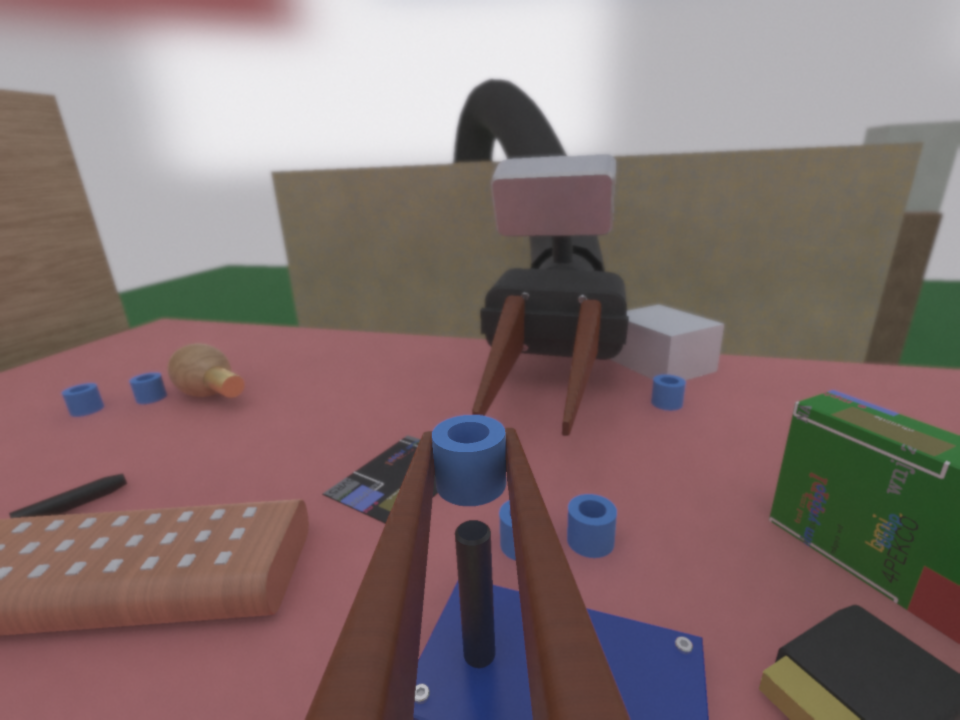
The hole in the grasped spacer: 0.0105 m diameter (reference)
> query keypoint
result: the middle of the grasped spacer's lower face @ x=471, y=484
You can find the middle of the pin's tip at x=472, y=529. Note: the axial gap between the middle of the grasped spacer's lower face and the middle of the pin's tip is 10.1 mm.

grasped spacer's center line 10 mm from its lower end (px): x=469, y=451
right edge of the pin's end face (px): x=487, y=528
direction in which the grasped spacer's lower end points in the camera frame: [0.04, 0.93, 0.37]
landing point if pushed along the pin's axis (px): x=473, y=516

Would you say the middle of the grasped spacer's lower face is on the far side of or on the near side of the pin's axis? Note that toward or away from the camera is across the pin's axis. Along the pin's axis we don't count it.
far side

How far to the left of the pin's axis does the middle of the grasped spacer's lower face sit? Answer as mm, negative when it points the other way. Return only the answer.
-0.3
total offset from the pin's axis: 5.3 mm
